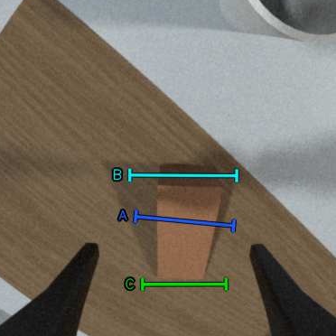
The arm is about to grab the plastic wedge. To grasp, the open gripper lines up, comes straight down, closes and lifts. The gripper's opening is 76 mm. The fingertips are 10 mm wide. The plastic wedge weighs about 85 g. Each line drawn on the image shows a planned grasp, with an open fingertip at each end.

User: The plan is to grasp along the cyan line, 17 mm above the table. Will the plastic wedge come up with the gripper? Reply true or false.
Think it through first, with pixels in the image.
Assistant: Open fingertips: (129, 175) and (236, 175)
Way in: clear.
The fingers overlap it by 20 mm from their tips.
Width at the pads: 41 mm
Once gripped, the pads press on it head-on.
Weight: about 85 g
Center of mass: (185, 219), 39 mm horizontally from the middle of where it's gripped
The pads can hold that.
Answer: true
